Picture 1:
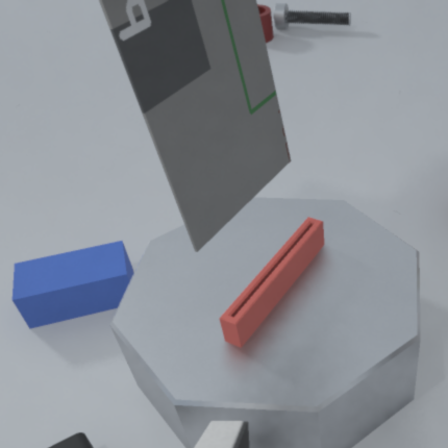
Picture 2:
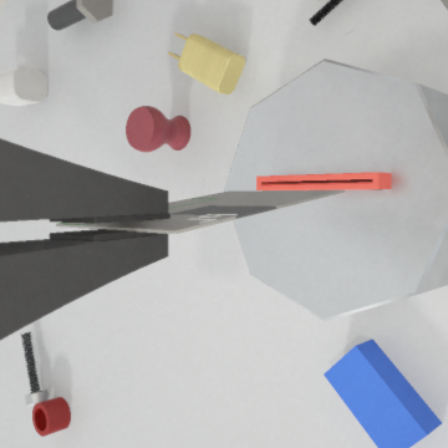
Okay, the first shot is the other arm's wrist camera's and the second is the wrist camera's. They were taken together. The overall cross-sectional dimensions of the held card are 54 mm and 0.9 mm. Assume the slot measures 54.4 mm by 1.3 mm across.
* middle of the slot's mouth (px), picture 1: (275, 265)
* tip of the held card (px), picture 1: (247, 202)
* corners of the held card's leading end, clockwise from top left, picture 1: (198, 249), (287, 163), (289, 163), (200, 250)
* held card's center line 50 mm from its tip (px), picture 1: (200, 41)
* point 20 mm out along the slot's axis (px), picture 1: (268, 220)
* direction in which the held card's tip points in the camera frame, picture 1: [0.12, 0.73, 0.68]
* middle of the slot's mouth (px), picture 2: (311, 181)
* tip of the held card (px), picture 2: (282, 191)
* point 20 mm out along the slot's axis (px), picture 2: (285, 180)
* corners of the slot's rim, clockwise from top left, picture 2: (262, 181), (369, 178), (369, 182), (262, 184)
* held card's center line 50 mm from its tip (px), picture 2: (195, 210)
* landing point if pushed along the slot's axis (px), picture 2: (320, 192)
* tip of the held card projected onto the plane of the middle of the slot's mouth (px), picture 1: (258, 268)
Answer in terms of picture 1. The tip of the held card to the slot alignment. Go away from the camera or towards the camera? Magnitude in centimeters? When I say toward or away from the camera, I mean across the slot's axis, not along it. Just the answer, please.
away, 0.04 cm
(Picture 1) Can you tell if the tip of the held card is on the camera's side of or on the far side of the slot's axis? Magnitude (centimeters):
camera's side, 0.04 cm
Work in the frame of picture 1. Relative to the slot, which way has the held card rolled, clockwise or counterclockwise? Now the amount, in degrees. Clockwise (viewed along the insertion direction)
counterclockwise, 0.1 degrees
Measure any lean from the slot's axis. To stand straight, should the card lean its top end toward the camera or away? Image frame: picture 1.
toward
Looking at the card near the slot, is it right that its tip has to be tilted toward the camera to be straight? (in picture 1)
No
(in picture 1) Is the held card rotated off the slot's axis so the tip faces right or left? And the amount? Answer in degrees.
right, 5.7 degrees
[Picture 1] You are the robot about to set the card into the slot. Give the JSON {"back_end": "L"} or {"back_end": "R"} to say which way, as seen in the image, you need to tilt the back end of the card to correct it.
{"back_end": "R"}
